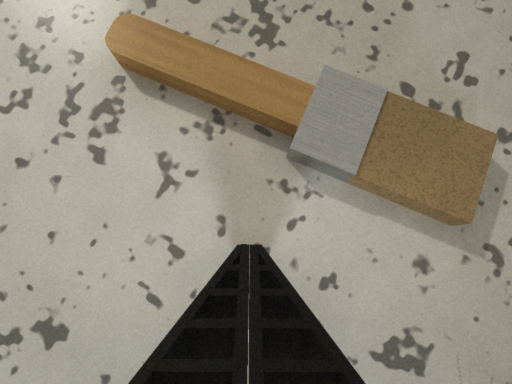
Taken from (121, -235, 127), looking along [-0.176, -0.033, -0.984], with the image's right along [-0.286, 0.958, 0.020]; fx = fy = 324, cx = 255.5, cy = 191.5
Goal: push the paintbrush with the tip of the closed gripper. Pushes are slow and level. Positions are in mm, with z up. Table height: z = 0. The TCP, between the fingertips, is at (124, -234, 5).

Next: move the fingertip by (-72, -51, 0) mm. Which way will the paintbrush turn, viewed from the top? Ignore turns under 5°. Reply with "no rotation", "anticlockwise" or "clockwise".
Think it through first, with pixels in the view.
The push goes from (249, 260) to (182, 53).
In the view, it goes mostly up.
The center of mass is at (313, 116).
The push's line passes left of the center of mass.
Pushing up, left of the center of mass, turns it clockwise.
Answer: clockwise

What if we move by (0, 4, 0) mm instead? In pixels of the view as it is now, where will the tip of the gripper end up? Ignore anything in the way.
(260, 263)
